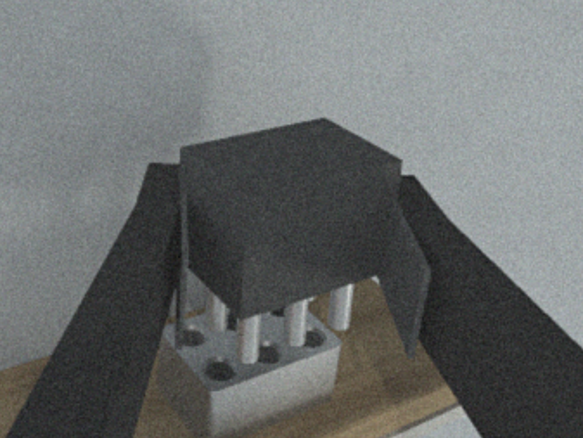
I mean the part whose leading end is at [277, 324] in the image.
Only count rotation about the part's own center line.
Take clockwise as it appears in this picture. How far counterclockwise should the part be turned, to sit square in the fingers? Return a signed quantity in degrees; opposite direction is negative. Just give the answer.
-28.5

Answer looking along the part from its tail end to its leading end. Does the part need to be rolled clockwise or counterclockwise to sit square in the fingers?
clockwise

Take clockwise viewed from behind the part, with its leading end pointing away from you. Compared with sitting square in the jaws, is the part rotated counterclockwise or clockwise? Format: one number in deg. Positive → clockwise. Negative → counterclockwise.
-28.5
